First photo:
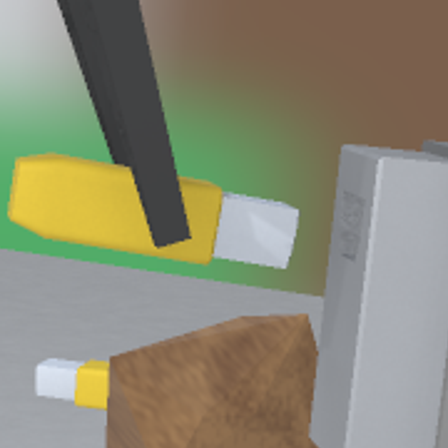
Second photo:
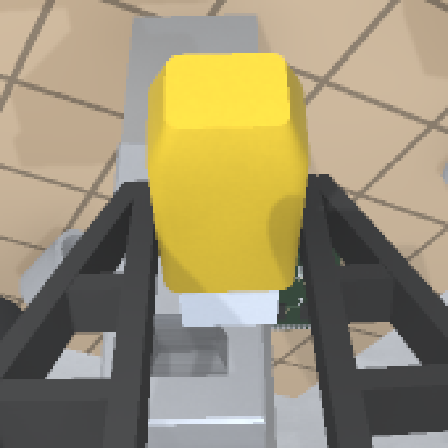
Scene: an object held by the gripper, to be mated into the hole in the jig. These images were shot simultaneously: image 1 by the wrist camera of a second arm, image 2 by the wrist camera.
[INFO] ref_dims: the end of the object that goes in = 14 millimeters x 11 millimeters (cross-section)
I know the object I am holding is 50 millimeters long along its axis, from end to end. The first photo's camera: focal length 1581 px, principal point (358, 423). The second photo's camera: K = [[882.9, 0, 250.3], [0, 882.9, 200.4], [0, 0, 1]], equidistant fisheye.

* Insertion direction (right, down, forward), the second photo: [0.00, 0.60, 0.80]
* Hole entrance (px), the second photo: (182, 344)
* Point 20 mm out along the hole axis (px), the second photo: (173, 279)
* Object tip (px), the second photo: (228, 293)
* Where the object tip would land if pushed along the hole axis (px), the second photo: (229, 323)
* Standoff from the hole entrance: 9.7 mm

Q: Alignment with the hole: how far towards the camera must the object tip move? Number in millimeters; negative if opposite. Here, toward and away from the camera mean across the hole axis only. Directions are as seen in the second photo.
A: 3.0

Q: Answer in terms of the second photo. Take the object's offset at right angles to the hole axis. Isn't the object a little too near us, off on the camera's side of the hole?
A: No
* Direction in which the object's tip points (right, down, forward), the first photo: [0.95, 0.13, 0.29]
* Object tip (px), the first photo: (286, 236)
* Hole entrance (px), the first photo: (350, 226)
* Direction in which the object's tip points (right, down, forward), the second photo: [-0.02, 0.52, 0.85]
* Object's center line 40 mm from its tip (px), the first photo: (68, 198)

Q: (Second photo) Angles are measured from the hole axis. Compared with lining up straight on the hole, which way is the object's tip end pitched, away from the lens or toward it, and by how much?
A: Away from the lens, 5°

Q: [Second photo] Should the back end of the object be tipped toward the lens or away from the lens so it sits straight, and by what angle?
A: Away from the lens, 5°
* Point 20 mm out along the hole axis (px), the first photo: (241, 216)
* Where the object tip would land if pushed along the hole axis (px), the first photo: (337, 240)

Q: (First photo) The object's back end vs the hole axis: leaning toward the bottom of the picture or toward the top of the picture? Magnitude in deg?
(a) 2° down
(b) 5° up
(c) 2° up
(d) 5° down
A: b

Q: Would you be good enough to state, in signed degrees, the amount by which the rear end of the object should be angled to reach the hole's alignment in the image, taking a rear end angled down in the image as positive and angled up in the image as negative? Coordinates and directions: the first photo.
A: +5°
